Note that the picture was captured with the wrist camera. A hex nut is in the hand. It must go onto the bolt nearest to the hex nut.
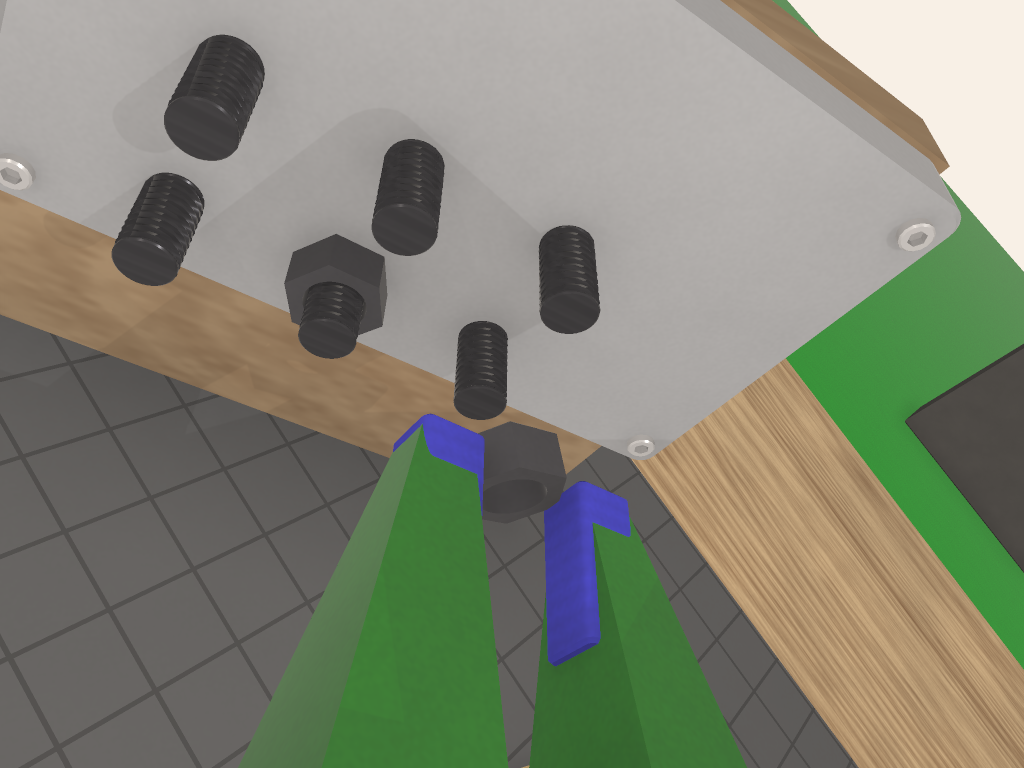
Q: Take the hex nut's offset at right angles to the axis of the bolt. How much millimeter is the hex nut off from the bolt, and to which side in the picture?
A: 4 mm to the right

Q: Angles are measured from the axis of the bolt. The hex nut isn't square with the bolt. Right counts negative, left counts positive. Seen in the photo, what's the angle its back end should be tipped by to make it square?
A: 10°

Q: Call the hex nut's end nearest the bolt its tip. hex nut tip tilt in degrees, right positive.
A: -10

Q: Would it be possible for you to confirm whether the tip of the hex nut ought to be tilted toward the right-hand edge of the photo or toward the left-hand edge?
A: It ought to be tilted toward the right-hand edge.

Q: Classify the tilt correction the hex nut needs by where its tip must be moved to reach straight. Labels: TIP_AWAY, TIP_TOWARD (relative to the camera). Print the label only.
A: TIP_AWAY

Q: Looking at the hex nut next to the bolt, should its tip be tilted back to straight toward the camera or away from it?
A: Its tip should be tilted back away from the camera.

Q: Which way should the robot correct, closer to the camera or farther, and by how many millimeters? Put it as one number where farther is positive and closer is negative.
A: +6 mm

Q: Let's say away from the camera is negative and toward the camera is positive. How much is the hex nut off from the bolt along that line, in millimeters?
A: +6 mm

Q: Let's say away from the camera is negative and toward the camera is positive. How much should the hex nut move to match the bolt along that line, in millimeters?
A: -6 mm
